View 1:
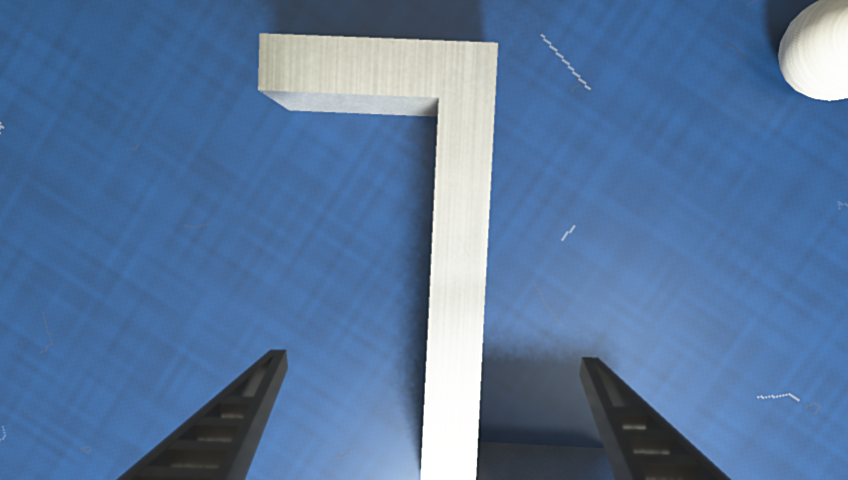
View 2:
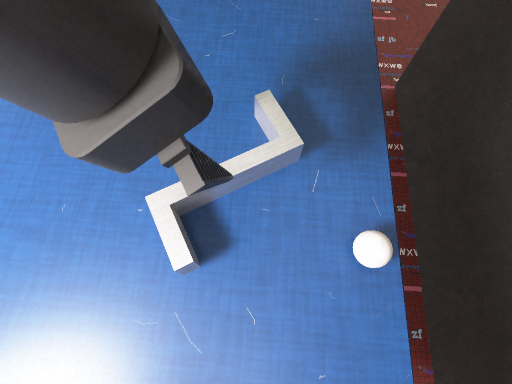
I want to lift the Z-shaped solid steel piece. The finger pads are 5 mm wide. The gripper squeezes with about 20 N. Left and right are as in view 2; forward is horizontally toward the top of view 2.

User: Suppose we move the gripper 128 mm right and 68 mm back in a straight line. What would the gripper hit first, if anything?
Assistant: Nothing
